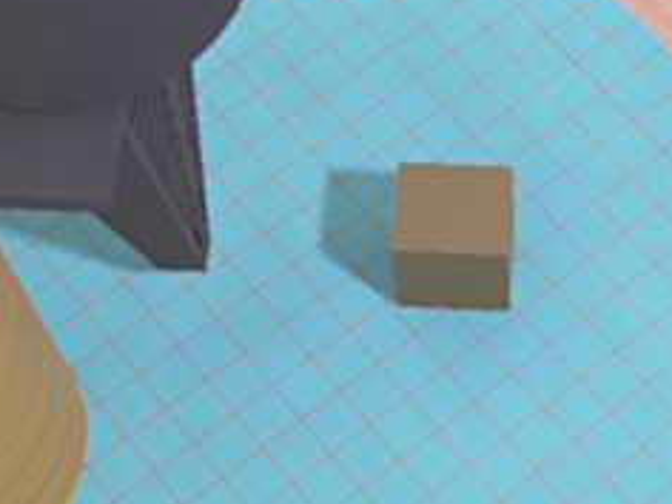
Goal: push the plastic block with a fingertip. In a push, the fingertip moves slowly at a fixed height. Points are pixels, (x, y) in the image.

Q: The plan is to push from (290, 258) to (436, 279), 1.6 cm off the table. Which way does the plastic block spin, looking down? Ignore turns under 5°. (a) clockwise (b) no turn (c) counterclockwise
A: c
